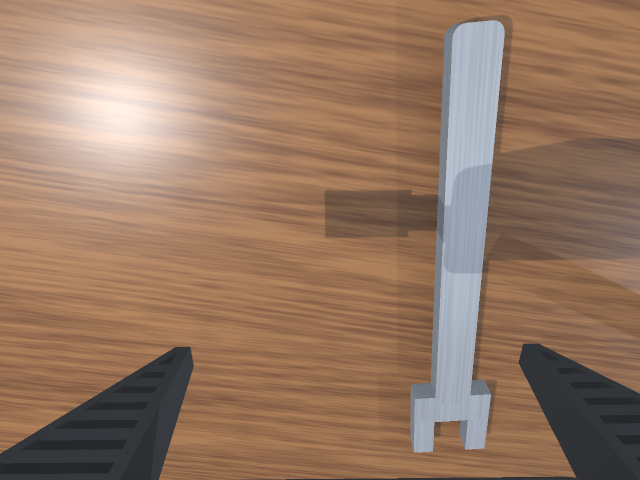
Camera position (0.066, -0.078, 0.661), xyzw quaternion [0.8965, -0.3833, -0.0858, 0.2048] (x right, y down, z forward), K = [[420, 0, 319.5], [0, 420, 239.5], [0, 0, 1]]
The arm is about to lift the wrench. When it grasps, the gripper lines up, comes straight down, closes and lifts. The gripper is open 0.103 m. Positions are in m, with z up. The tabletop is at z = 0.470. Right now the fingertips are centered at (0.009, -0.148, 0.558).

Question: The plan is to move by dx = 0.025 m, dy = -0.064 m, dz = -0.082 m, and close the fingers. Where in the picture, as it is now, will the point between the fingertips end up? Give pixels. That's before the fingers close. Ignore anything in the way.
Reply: (464, 286)

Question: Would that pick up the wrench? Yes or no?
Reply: Yes
